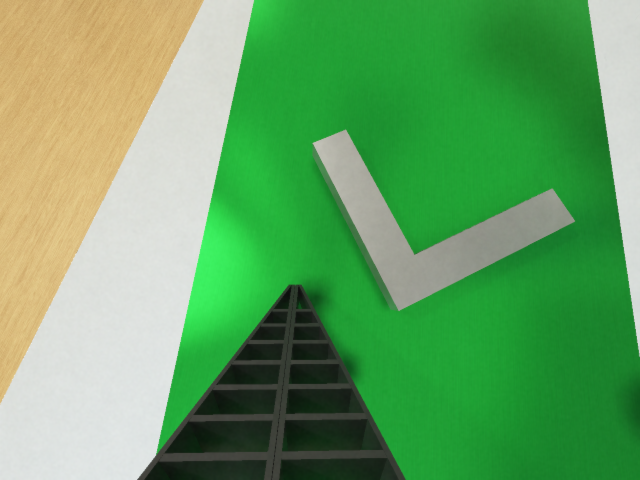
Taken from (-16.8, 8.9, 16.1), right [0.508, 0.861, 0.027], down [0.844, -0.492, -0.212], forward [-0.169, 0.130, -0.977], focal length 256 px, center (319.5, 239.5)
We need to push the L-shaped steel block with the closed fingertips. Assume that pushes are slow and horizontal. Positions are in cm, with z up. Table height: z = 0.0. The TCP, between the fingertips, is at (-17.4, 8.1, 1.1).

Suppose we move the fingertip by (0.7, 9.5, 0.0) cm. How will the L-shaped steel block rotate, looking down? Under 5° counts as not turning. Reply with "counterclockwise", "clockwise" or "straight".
straight

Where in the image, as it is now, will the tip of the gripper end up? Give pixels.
(435, 222)

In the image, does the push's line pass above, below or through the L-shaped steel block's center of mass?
Through it

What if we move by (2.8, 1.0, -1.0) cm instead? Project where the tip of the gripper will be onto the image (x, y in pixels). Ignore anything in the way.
(335, 325)

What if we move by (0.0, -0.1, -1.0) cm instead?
(295, 293)
